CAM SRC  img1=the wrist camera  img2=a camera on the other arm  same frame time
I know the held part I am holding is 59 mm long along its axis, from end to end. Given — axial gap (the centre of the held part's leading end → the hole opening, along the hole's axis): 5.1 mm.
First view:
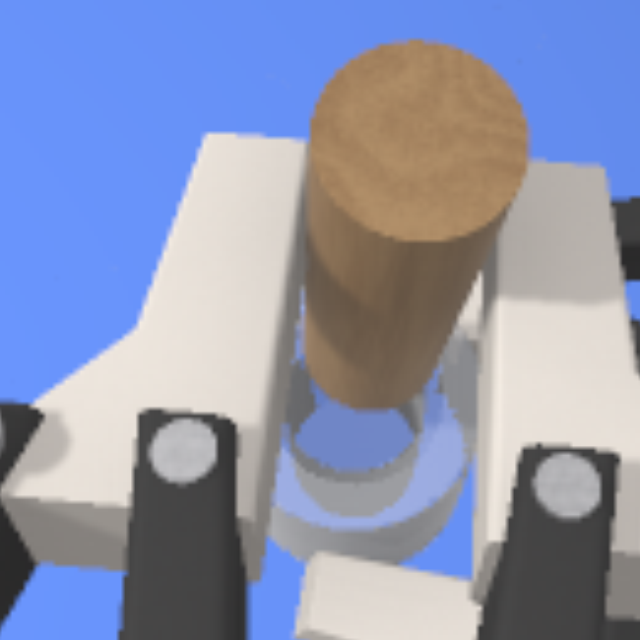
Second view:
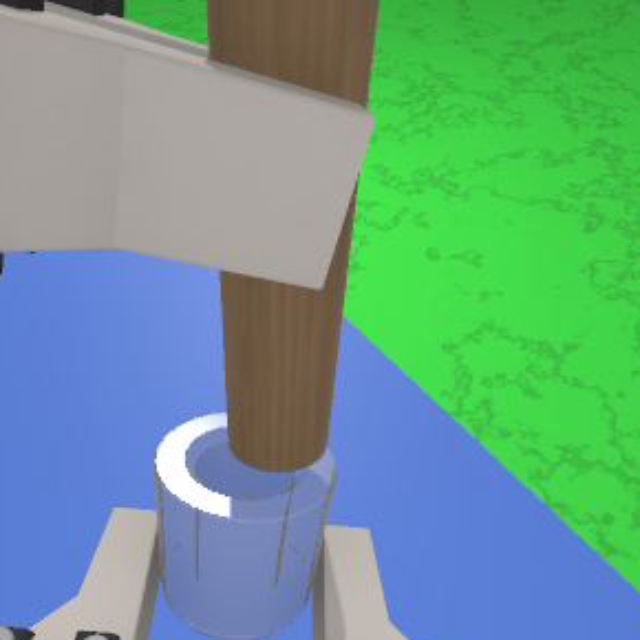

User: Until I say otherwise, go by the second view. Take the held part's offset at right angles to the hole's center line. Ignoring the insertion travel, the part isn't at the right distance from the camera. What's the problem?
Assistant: It's too close to the camera.
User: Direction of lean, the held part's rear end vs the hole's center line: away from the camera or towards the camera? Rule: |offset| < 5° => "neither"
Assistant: neither
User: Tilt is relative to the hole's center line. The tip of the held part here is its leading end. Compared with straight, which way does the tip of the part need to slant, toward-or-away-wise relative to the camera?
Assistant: Toward the camera
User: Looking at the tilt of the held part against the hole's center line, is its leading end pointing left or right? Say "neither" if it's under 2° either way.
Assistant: Right
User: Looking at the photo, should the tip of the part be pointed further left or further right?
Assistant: It should be pointed further left.
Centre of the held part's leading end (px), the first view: [371, 343]
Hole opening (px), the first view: [355, 394]
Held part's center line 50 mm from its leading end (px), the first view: [409, 183]
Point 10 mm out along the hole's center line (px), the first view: [355, 367]
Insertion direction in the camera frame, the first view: [-0.03, 0.48, 0.88]
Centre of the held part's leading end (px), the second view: [277, 440]
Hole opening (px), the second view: [246, 459]
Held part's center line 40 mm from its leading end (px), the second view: [287, 141]
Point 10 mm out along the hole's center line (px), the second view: [250, 407]
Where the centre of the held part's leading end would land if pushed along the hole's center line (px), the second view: [274, 465]
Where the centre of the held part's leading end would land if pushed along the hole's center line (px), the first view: [371, 357]
